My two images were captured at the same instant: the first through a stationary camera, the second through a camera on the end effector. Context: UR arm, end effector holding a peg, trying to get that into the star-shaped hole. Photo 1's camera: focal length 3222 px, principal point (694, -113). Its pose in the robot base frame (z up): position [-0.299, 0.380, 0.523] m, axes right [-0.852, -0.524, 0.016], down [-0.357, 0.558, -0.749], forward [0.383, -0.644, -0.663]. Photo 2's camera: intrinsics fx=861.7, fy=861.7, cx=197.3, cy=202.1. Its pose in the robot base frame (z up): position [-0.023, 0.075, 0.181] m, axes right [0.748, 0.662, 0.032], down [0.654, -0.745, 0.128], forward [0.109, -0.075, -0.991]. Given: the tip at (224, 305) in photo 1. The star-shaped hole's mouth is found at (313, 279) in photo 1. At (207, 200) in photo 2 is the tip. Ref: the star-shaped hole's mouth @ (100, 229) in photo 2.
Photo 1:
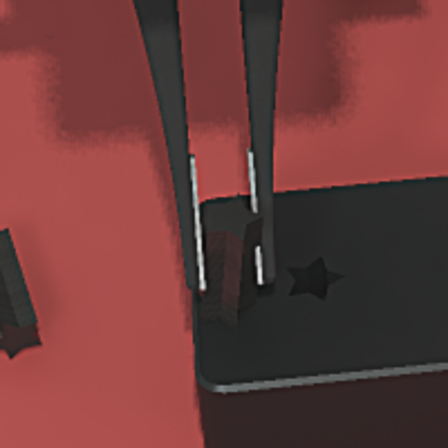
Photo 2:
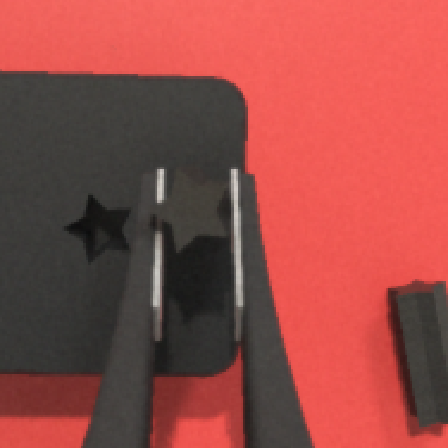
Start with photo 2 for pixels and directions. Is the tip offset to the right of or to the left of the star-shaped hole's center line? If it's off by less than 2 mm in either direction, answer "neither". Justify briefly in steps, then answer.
Tip at (207, 200), star-shaped hole at (100, 229)
Gap along the axis ≈ 0.9 mm
Pushed straight in, it lands at (206, 199)
Its miss has a component of 106.3 px to the right
Scale that way ≈ 5.96 px/mm
Offset = 106.3 / 5.96 = 17.8 mm
Answer: right

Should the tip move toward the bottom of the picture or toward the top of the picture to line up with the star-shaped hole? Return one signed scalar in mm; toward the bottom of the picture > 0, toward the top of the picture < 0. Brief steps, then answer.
Tip at (207, 200), star-shaped hole at (100, 229)
Gap along the axis ≈ 0.9 mm
Pushed straight in, it lands at (206, 199)
Its miss has a component of 29.5 px toward the top of the picture
Scale that way ≈ 5.9 px/mm
Offset = 29.5 / 5.9 = 5.0 mm
Answer: 5.0

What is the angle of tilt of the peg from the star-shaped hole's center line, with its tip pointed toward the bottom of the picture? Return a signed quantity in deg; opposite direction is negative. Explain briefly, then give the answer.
Tip at (207, 200)
20 mm back along its center line: (196, 206)
If it were straight, that would be at (213, 217)
The difference has a component of 10.5 px toward the top of the picture
At about 6.89 px/mm, that's 10.5 / 6.89 = 1.5 mm
Its back end leans asin(1.5 / 20) = 4° that way, so its tip points toward the bottom of the picture
Answer: 4

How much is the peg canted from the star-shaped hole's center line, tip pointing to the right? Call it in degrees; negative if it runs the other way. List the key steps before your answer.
Tip at (207, 200)
20 mm back along its center line: (196, 206)
If it were straight, that would be at (213, 217)
The difference has a component of 16.8 px to the left
At about 6.95 px/mm, that's 16.8 / 6.95 = 2.4 mm
Its back end leans asin(2.4 / 20) = 7° that way, so its tip points to the right
Answer: 7
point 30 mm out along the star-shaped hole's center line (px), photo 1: (303, 175)
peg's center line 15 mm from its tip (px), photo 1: (228, 258)
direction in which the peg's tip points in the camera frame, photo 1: [-0.15, 0.70, 0.70]
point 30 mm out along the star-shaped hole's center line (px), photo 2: (82, 265)
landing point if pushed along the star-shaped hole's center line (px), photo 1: (225, 308)

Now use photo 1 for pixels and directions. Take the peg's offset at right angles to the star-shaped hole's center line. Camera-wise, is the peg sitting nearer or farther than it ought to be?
nearer
